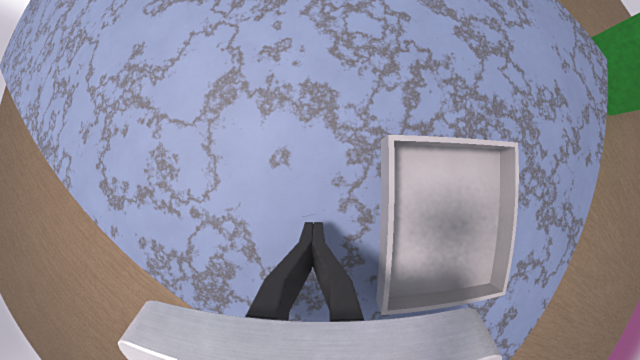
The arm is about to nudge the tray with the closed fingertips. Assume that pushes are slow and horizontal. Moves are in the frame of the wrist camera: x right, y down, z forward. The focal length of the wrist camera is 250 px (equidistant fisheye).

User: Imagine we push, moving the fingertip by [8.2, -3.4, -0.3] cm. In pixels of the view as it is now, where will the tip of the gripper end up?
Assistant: [423, 188]

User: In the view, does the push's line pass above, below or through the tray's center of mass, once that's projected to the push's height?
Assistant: Above it

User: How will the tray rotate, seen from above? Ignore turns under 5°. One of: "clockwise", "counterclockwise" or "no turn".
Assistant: clockwise

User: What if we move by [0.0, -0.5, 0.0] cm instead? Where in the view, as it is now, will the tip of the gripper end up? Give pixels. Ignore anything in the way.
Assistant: [314, 228]

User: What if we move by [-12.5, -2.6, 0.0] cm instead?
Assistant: [165, 197]

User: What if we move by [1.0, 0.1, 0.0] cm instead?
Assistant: [327, 237]
